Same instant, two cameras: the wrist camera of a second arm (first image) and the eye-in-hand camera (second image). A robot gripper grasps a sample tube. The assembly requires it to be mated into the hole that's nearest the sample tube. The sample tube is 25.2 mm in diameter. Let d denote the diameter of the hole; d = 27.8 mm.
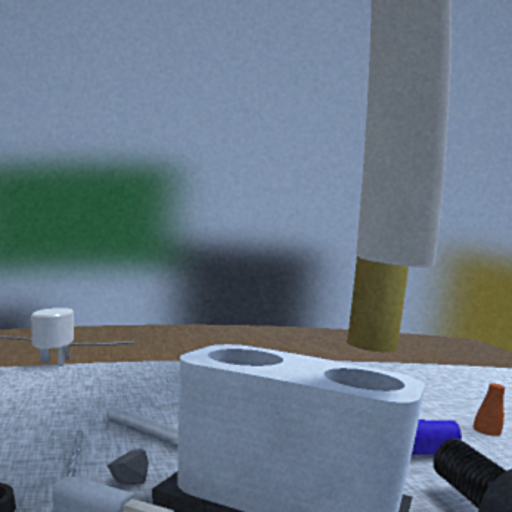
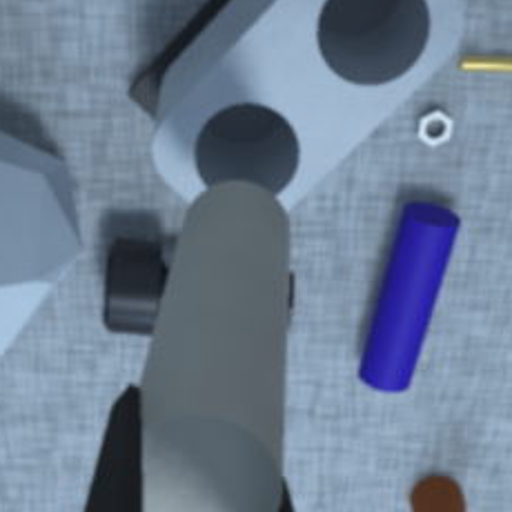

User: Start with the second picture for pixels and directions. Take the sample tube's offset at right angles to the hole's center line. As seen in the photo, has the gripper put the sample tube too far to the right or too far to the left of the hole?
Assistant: It has put it too far to the left.
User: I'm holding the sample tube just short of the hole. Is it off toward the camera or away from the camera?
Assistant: It's off away from the camera.
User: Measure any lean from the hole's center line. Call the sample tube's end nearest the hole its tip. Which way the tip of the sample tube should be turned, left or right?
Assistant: It should be turned to the left.
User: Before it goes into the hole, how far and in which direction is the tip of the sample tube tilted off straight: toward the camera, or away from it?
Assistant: 3° away from the camera
